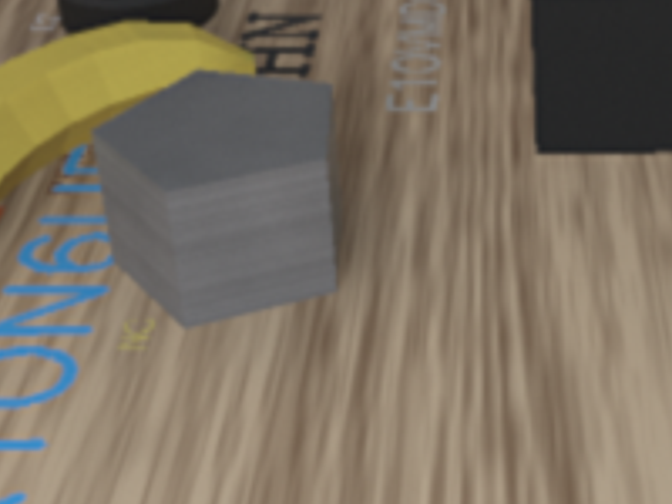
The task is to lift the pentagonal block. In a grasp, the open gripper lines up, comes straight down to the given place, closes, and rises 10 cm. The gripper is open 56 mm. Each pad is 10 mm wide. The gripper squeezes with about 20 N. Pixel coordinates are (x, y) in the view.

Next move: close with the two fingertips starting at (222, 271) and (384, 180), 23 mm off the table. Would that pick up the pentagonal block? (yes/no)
no
